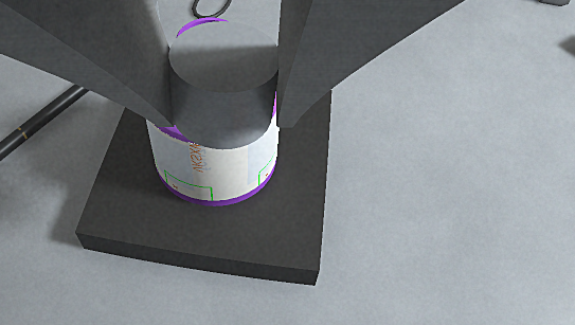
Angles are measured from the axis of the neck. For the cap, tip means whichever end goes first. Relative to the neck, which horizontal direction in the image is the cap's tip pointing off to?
Left
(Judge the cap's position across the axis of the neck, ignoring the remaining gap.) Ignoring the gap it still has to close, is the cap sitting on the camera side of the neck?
Yes
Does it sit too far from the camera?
No.
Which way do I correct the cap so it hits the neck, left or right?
left
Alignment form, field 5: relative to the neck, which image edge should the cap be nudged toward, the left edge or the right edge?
Left edge
